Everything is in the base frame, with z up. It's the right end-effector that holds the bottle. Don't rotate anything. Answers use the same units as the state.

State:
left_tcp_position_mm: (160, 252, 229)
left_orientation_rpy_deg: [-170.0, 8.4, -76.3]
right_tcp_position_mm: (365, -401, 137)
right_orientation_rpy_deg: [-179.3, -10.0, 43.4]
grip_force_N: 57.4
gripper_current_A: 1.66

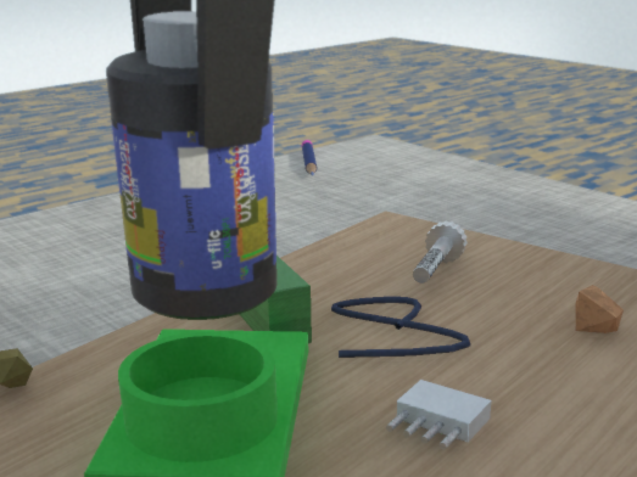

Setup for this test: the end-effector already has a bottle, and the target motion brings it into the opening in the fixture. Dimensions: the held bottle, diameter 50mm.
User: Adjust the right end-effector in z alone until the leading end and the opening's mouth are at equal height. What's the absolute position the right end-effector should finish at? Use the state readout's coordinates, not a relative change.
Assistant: (365, -401, 98)
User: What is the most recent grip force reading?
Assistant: 57.4 N
